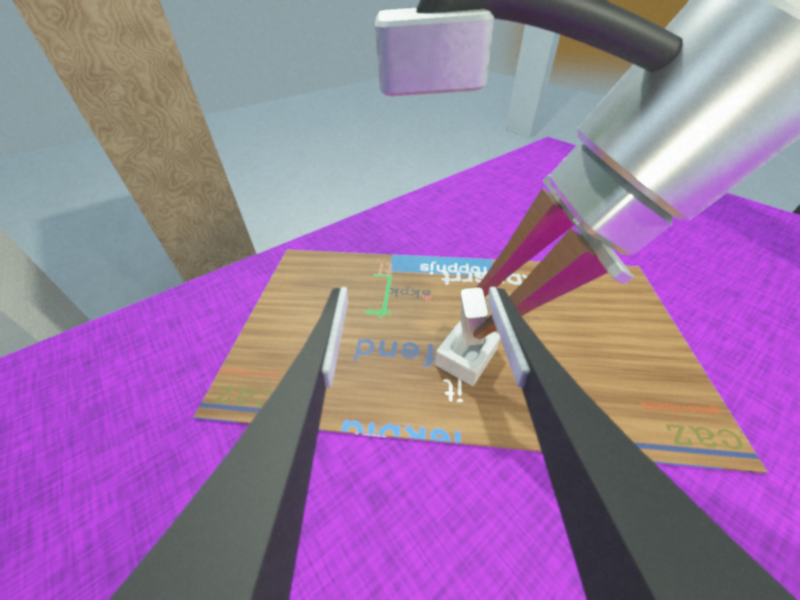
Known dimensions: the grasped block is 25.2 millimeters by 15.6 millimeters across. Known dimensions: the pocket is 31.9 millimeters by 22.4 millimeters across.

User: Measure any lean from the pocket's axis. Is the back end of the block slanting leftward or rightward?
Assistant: It slants leftward.

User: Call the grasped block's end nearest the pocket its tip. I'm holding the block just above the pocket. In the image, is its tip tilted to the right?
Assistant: Yes

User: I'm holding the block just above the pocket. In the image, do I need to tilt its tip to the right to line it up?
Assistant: No

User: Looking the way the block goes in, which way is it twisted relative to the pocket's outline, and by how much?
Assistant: Counterclockwise, 38°

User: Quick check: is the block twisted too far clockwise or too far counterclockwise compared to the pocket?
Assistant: counterclockwise

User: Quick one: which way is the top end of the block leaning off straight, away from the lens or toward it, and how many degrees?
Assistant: Toward the lens, 11°

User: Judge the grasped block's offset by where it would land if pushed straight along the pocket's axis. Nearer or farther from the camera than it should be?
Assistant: nearer

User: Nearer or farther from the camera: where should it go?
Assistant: farther

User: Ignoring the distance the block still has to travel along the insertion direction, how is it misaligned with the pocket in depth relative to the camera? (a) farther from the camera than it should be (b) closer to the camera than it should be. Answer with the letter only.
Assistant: b
